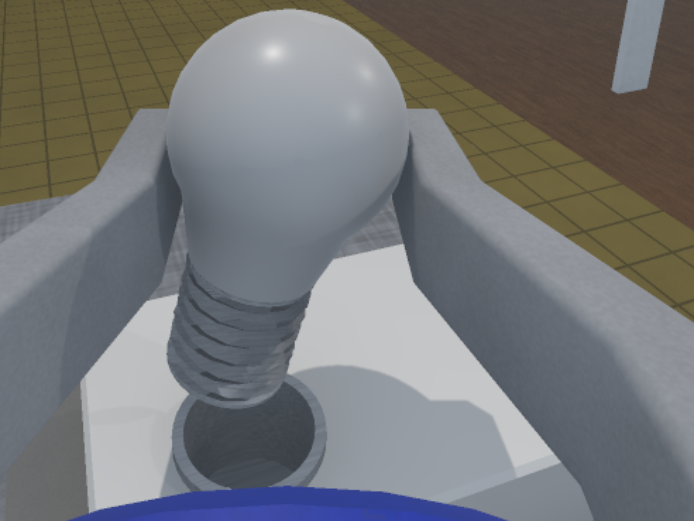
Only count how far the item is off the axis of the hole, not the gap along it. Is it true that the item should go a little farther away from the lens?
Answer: No
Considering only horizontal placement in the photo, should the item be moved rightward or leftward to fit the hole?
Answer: It should be moved rightward.
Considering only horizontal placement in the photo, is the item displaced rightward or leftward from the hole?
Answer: It's displaced leftward.
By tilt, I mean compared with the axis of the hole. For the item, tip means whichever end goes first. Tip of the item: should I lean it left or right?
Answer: Right.
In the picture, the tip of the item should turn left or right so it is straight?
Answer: right
